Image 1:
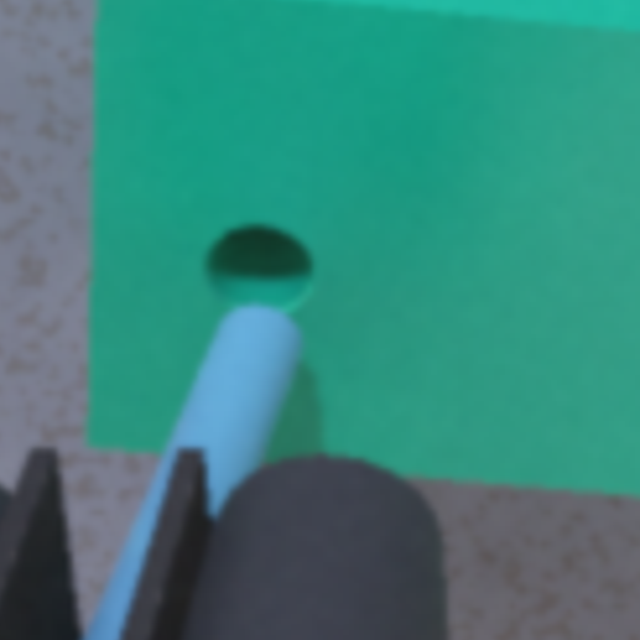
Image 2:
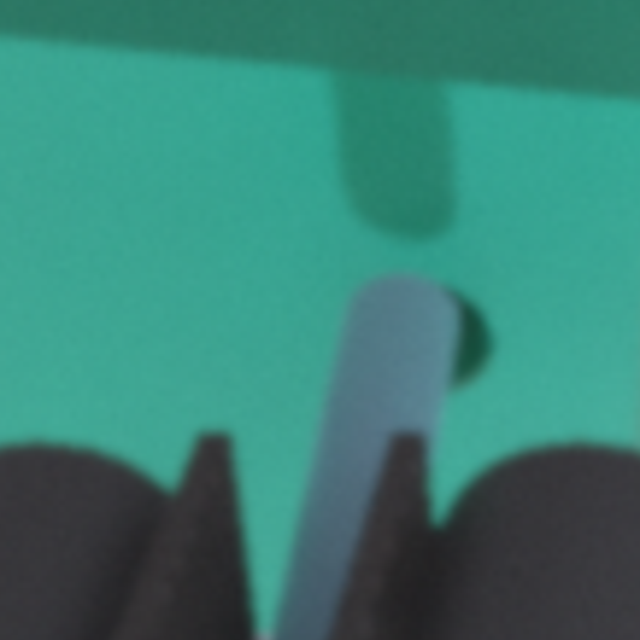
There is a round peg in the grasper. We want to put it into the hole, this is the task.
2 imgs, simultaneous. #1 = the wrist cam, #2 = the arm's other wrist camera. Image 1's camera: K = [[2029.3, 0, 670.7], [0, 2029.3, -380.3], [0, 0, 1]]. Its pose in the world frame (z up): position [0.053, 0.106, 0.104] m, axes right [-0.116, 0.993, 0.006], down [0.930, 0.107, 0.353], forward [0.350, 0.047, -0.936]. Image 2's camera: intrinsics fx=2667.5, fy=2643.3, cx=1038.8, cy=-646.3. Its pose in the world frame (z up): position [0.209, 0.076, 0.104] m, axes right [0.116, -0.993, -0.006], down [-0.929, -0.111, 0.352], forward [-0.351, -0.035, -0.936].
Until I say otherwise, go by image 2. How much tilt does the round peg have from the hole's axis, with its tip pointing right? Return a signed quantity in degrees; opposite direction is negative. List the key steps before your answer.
Tip at [400, 319]
10 mm back along its center line: [364, 500]
If it were straight, that would be at [340, 501]
The difference has a component of 23.1 px right
At about 26.68 px/mm, that's 23.1 / 26.68 = 0.9 mm
Its tail end leans asin(0.9 / 10) = 5° that way, so its tip points left
=> -5
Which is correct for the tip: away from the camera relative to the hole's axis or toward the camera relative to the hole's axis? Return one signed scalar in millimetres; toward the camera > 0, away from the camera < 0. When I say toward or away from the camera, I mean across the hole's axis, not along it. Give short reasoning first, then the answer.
Image 2: tip at [400, 319], hole at [423, 339]
Image 1: tip at [260, 341], hole at [259, 270]
Let g be the gap along the axis, d the offset away from image 2's camera, and s the offset to the right in image 2
s ≈ -1.1 mm
In image 2 it looks -0.5 mm out along the axis: 0.68 g + 0.74 d + 0.01 s = -0.5
In image 1 it looks 3.5 mm out along the axis: 0.64 g - 0.77 d - 0.03 s = 3.5
Solving: g = 2.2 mm, d = -2.7 mm
=> +2.7
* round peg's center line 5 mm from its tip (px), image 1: [233, 407]
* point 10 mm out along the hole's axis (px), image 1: [223, 401]
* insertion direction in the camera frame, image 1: [-0.01, -0.35, 0.94]
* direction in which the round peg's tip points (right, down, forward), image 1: [0.09, -0.36, 0.93]
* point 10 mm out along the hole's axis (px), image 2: [366, 518]
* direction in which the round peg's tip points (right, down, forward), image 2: [-0.09, -0.35, 0.93]
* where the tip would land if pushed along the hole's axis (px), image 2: [412, 284]
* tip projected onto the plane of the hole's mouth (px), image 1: [267, 314]
